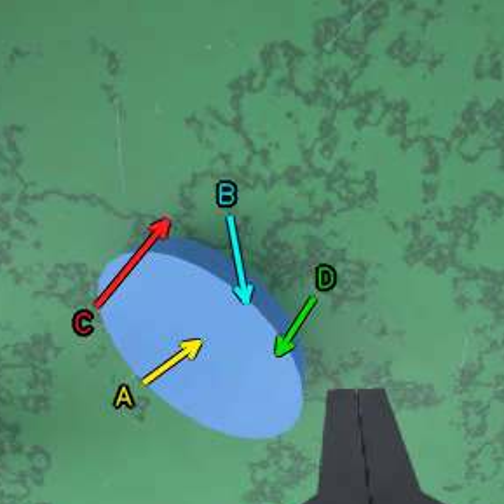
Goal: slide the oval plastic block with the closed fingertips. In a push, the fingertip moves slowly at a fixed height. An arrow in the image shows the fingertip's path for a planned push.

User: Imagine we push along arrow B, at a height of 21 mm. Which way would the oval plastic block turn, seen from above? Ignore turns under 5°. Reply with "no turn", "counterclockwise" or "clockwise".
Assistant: clockwise
